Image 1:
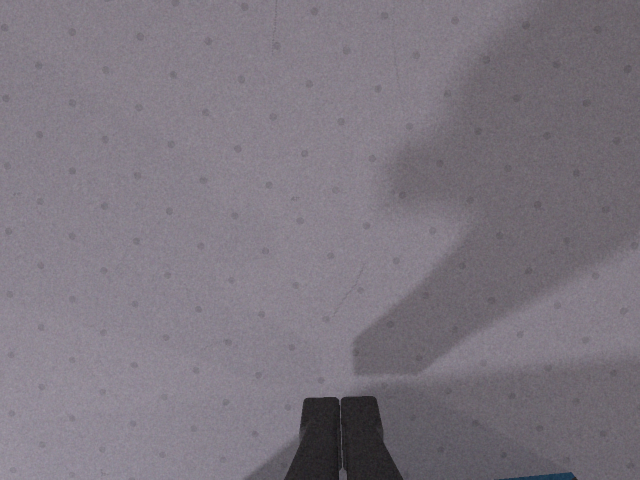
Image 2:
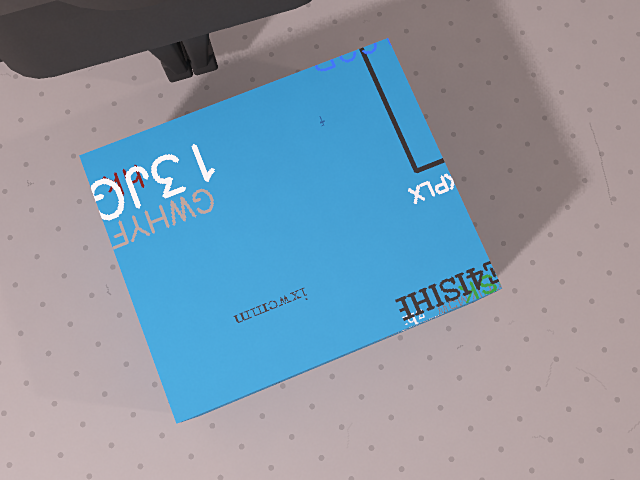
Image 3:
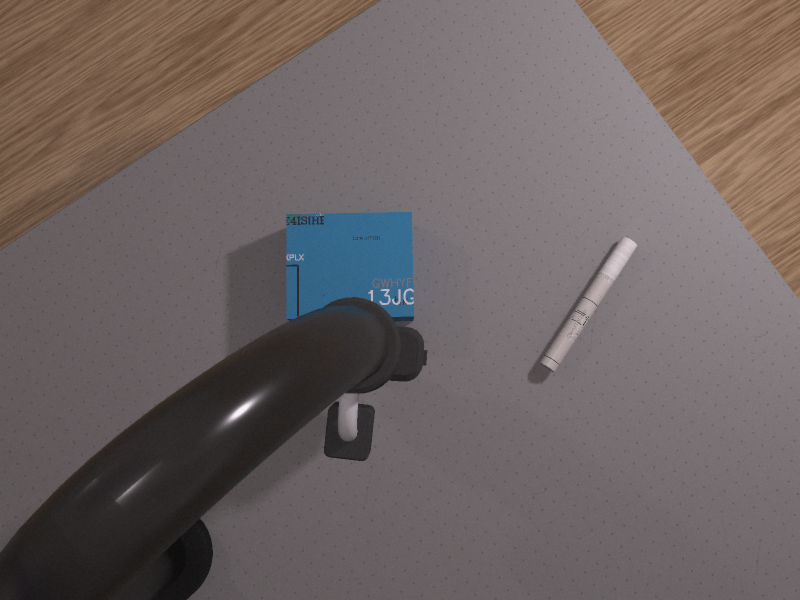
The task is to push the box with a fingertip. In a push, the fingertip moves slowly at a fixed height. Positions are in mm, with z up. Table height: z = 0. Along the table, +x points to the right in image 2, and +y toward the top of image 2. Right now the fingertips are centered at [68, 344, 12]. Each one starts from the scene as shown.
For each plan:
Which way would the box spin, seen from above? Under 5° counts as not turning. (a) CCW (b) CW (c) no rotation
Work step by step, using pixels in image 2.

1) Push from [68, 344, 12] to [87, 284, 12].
Center of mass: [289, 234]
Path: [190, 63] to [235, 215]
Looking along the push, its line passes 17 mm right of the center of mass.
Pushing on the right turns it counterclockwise.
Answer: a

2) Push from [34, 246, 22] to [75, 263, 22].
Center of mass: [289, 234]
Path: [76, 316] to [197, 268]
Looking along the push, its line passes 1 mm left of the center of mass.
That leaves almost no lever to turn it.
Answer: c
